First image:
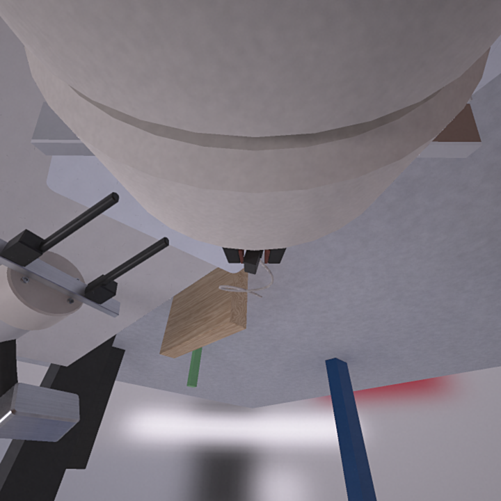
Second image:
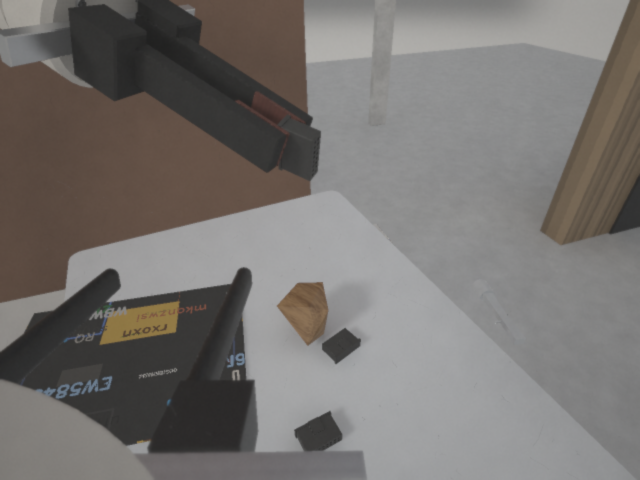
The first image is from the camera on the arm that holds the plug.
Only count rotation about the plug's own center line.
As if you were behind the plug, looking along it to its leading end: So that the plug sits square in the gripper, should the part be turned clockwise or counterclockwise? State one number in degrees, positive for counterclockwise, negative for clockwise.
+15.3
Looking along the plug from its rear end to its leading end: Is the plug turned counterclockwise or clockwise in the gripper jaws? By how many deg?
clockwise, 15.3°
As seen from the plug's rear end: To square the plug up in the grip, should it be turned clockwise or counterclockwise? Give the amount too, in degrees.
counterclockwise, 15.3°
